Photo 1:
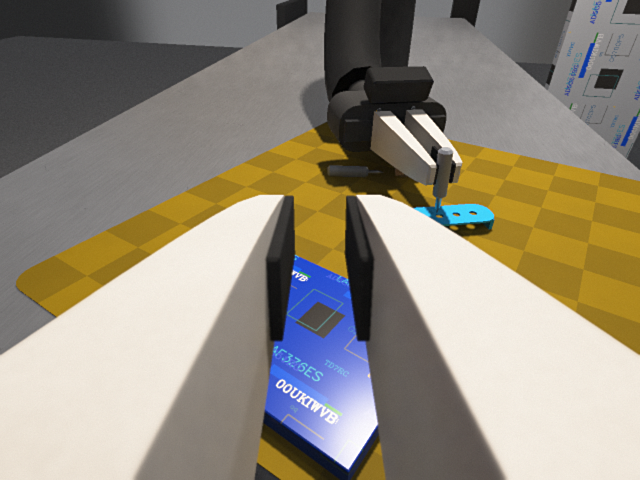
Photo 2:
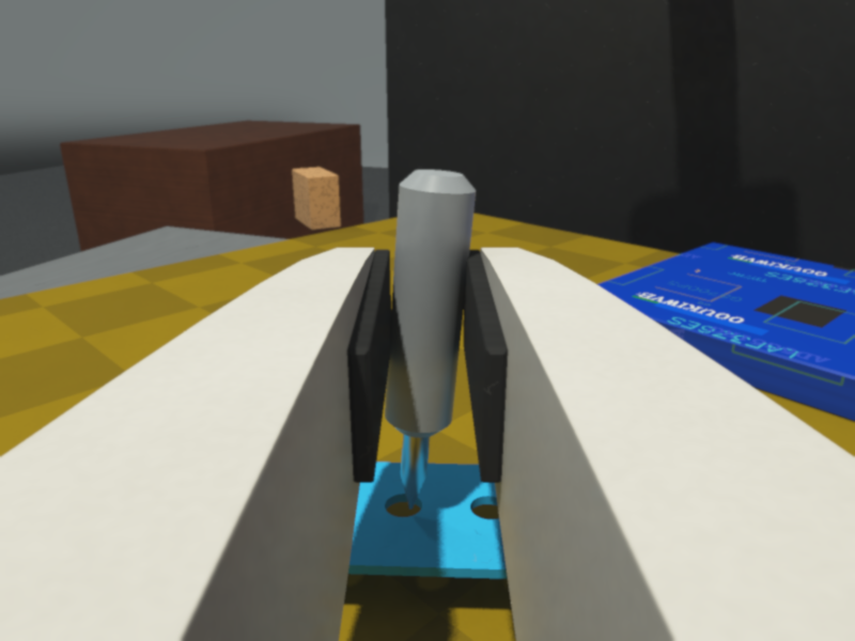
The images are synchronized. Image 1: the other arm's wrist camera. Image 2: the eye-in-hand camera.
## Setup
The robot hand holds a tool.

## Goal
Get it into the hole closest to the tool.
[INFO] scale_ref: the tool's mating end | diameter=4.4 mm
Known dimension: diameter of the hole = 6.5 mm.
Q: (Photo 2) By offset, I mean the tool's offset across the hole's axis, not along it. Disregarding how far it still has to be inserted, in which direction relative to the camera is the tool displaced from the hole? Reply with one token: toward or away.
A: toward
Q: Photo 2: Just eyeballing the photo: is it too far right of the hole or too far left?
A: It's too far right.
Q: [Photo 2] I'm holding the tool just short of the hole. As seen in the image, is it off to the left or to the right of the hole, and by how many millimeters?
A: To the right, 1.2 mm
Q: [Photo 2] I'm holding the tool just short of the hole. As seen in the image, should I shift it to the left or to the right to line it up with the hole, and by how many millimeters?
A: To the left, 1.2 mm
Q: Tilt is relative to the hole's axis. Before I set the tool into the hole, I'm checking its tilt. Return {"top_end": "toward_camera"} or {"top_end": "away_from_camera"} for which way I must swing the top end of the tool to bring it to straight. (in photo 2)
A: {"top_end": "toward_camera"}
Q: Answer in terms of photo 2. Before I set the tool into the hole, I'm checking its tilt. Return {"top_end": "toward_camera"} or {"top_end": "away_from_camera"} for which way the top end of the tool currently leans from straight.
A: {"top_end": "away_from_camera"}
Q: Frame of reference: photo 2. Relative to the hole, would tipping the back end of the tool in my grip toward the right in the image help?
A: No
